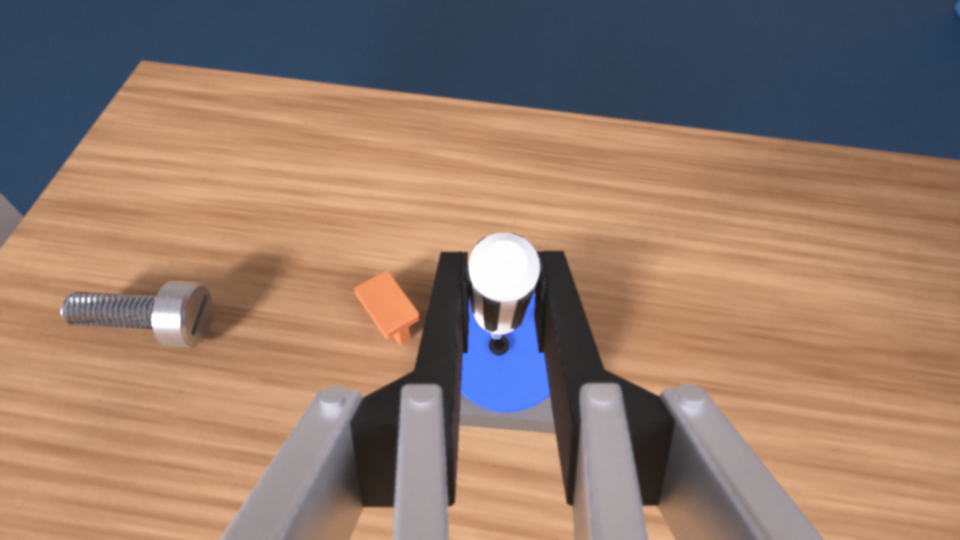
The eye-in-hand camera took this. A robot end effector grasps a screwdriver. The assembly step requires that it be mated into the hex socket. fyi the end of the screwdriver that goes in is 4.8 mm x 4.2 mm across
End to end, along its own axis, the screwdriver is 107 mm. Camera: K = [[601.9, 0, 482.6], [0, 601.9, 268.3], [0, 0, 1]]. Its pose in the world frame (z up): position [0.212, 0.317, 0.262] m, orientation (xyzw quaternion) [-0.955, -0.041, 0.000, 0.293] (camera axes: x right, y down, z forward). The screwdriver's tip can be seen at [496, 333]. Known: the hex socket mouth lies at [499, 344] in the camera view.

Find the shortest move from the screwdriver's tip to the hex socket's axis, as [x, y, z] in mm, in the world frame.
[1.5, -2.1, -0.8]
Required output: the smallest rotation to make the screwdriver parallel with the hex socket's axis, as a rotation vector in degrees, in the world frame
[1, 0, 0]
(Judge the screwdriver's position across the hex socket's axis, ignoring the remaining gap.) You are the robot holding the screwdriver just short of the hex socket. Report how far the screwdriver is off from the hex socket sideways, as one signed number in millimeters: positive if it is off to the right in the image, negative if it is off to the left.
-1.3 mm
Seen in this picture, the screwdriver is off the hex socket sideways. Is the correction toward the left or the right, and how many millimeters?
Toward the right, 1.3 mm
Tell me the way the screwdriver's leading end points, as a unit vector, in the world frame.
[0.00, 0.33, -0.94]
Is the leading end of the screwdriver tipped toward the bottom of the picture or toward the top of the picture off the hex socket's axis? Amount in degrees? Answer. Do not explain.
down, 1 degree
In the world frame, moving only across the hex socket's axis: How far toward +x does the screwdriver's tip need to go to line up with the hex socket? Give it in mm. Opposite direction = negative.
1.5
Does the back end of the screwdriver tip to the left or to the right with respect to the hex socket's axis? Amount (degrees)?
0 degrees
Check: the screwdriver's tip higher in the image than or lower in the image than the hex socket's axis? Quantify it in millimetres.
higher, 2.3 mm
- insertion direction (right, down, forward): [0.00, 0.25, 0.97]
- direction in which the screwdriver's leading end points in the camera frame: [0.00, 0.25, 0.97]
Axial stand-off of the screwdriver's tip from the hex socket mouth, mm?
Can't tell exactly when looking along the axis: probably 4 to 31 mm. A look from the side would help.
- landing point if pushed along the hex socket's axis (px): [495, 339]
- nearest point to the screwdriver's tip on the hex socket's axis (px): [499, 339]
